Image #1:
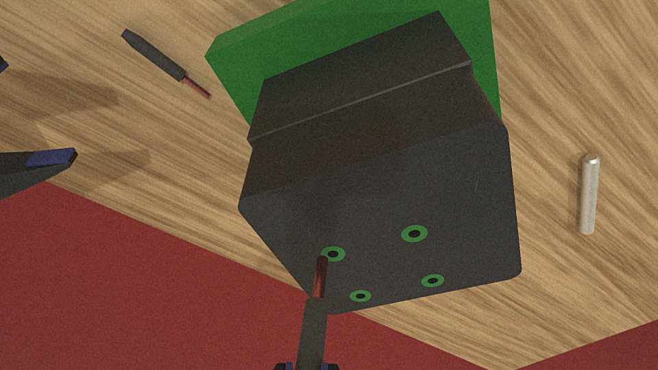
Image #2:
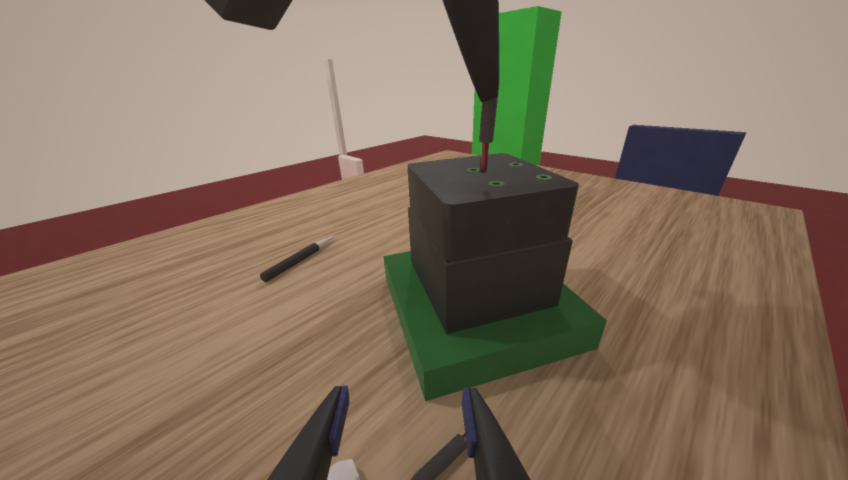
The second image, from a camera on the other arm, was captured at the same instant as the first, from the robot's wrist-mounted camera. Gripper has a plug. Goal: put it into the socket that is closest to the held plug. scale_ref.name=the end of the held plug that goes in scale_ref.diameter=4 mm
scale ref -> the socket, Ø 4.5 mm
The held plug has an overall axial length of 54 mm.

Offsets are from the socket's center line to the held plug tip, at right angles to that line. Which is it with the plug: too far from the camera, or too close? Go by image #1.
Too close to the camera, 8.7 mm.
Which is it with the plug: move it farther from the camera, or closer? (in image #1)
Move it farther from the camera, 8.7 mm.
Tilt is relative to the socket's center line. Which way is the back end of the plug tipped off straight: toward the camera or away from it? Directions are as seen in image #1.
The back end is tipped away from the camera.
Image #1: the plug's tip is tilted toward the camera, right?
yes
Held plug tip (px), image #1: [322, 257]
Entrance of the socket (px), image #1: [333, 254]
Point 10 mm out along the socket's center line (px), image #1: [333, 275]
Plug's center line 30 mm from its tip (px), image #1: [312, 339]
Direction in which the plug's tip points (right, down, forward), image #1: [0.09, -0.69, 0.72]
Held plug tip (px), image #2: [482, 172]
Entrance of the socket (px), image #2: [496, 183]
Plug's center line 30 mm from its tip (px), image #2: [488, 118]
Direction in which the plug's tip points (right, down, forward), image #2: [0.02, 0.83, 0.56]
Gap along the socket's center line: 8.2 mm
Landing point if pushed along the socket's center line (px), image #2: [482, 185]
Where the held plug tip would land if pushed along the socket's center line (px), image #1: [323, 239]
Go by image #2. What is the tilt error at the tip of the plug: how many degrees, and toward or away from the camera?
5° away from the camera
